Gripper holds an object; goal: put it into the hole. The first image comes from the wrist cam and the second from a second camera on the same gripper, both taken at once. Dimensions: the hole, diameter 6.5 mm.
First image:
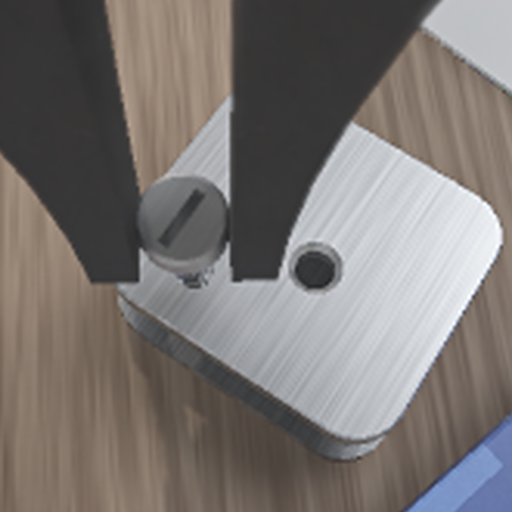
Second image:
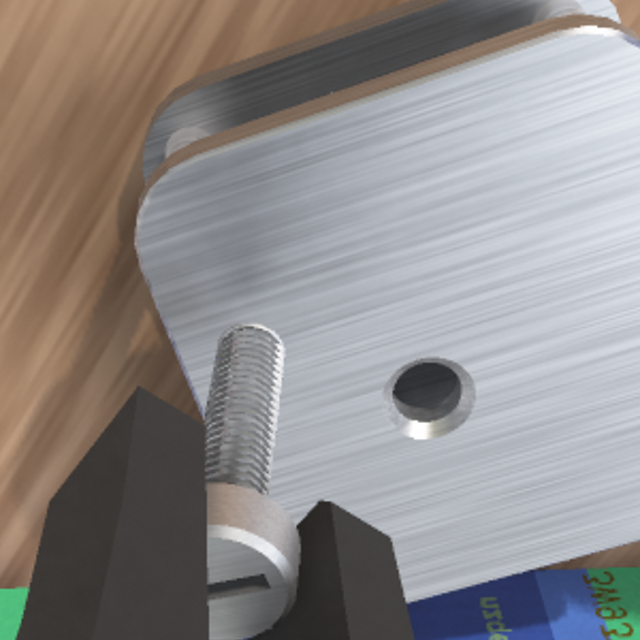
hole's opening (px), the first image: (315,267)
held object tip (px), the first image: (194,269)
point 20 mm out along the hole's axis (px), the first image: (329,215)
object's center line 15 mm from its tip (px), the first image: (188,246)
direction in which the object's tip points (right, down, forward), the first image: [-0.03, 0.24, 0.97]
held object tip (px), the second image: (251,350)
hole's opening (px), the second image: (428,398)
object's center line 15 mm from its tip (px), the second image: (234,460)
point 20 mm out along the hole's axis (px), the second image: (459,523)
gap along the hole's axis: 6.7 mm
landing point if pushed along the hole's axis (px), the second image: (249,314)
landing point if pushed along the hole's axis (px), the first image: (195,284)
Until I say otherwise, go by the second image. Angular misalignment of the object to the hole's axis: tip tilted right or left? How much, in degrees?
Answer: 7° right
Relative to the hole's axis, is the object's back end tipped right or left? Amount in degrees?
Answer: 7° left
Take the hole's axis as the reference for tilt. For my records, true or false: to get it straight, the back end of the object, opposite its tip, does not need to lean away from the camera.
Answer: True
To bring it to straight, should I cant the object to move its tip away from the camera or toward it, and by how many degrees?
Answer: Tip away from the camera, 5°
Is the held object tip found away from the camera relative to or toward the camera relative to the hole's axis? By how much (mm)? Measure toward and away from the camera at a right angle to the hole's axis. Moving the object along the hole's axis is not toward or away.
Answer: 11.7 mm toward
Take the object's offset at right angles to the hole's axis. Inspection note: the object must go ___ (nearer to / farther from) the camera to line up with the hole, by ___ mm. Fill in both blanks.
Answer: Farther from, 11.7 mm
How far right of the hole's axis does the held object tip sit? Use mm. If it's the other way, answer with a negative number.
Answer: -14.9
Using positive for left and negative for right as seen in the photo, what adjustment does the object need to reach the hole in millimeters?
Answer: -14.9 mm
